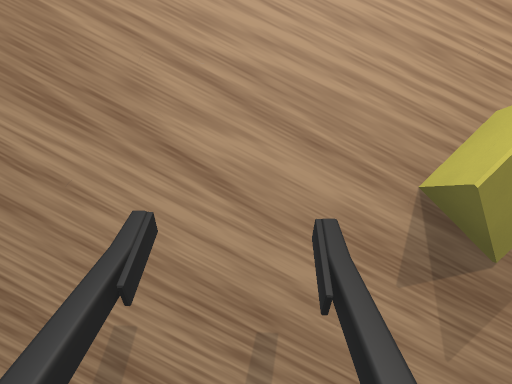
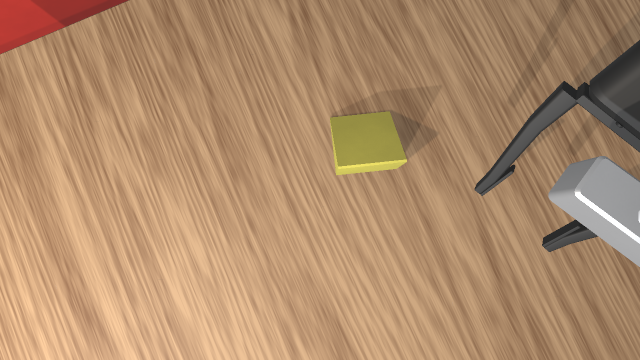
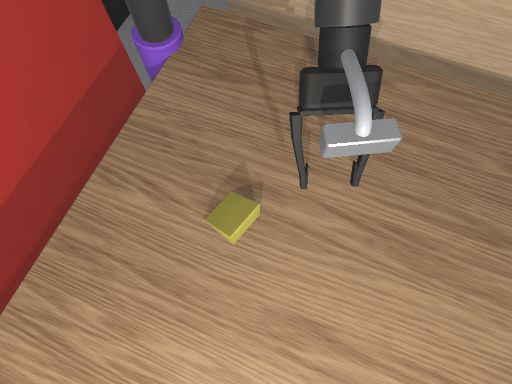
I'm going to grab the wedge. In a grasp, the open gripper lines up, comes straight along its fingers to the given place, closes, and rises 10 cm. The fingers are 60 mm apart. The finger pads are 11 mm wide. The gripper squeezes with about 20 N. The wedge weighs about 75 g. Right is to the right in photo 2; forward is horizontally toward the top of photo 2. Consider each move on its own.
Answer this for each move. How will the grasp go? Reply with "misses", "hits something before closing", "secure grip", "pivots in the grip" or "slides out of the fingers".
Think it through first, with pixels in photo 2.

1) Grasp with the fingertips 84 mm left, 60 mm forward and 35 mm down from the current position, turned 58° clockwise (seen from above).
Open fingertips: [395, 183] and [403, 119]
Their height above the table: 18 mm
Way in: clear.
The fingers overlap it by 9 mm from their tips.
They meet a corner or a slope.
That's too steep for friction to hold.
Answer: slides out of the fingers

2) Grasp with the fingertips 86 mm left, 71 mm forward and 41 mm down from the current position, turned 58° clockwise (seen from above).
Open fingertips: [390, 172] and [398, 109]
Their height above the table: 11 mm
Way in: clear.
The fingers overlap it by 16 mm from their tips.
They meet a corner or a slope.
That's too steep for friction to hold.
Answer: slides out of the fingers
